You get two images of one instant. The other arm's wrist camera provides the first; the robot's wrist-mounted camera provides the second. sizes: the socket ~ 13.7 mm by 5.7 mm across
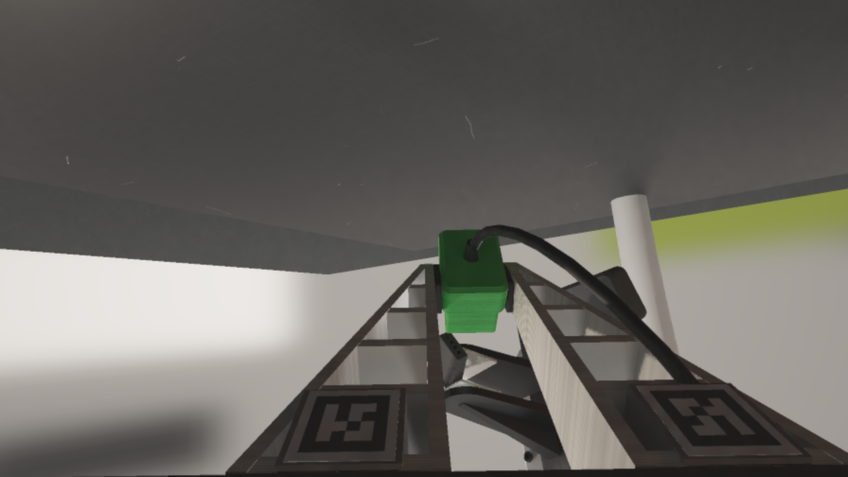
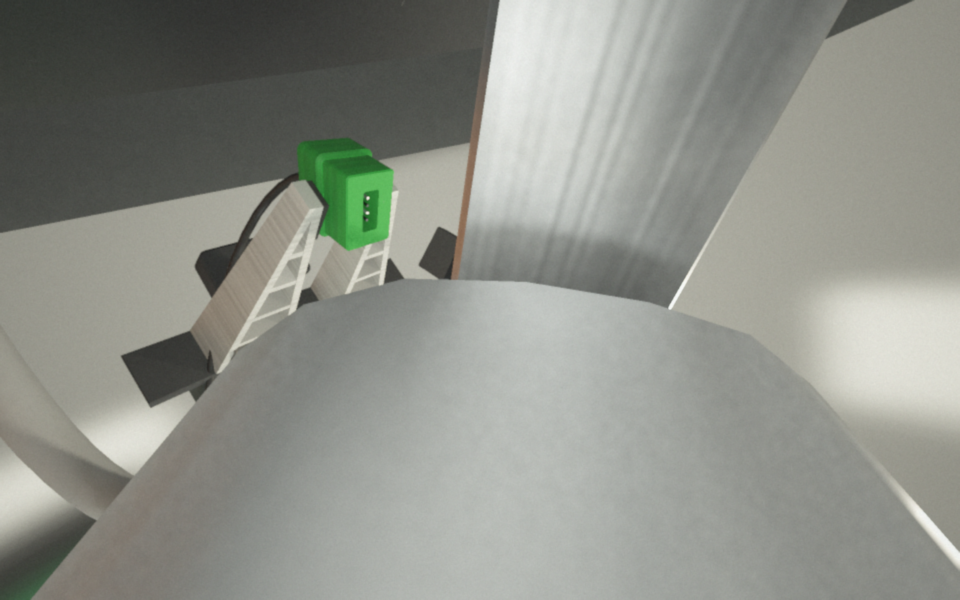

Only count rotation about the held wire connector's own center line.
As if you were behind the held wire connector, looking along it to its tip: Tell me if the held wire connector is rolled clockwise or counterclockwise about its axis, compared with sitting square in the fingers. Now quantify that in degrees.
Clockwise, 30 degrees

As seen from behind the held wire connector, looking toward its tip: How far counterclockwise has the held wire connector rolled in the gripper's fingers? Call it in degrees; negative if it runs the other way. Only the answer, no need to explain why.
-30

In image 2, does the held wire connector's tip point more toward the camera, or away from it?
Away
